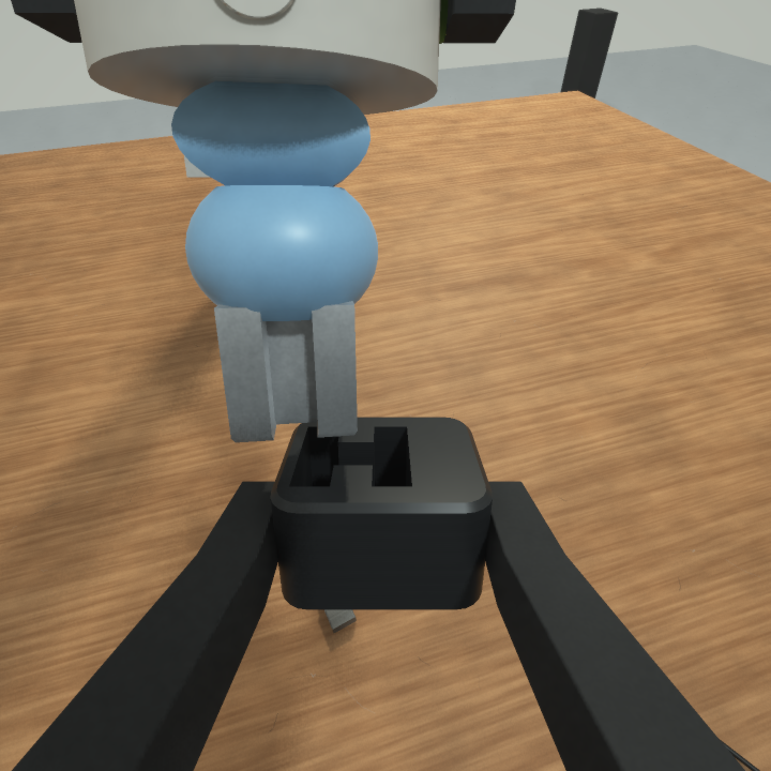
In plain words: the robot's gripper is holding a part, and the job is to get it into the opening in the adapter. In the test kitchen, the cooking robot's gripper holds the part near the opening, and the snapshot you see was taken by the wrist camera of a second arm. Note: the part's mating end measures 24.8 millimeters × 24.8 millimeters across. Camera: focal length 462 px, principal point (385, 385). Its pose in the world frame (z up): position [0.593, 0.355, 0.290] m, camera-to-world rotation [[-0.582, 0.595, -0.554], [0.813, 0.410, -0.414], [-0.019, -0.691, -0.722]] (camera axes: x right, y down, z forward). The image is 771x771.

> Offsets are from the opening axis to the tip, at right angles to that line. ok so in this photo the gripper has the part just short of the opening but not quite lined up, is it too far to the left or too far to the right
too far to the left
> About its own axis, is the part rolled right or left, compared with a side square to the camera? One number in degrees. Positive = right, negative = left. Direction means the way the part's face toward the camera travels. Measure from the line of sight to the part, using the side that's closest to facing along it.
-4
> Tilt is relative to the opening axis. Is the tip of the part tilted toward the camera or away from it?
toward
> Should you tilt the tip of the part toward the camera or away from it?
away
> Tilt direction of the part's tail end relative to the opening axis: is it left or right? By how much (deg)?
1° right
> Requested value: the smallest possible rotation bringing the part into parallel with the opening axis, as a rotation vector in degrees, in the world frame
[-2, 3, 0]
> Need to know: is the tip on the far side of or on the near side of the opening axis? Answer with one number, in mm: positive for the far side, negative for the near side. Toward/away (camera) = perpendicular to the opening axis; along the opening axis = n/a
2.9
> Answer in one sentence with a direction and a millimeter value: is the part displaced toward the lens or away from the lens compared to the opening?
It is displaced 2.9 mm away from the lens.
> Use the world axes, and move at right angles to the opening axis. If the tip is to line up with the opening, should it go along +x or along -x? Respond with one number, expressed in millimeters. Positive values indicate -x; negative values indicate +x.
6.5
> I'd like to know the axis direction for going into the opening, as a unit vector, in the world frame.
[0.32, 0.21, -0.92]
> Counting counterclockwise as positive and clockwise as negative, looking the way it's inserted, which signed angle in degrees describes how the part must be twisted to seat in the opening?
-8°
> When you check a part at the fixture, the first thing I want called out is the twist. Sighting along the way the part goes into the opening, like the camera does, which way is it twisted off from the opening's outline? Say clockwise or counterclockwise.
counterclockwise
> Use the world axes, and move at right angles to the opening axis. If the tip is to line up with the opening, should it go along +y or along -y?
+y
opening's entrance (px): (354, 453)
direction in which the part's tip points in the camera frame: [0.00, 0.94, 0.35]
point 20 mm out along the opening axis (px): (351, 373)
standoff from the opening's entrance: 9.4 mm
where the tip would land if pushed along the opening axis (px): (300, 450)
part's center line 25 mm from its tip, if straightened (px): (288, 305)
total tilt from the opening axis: 3°
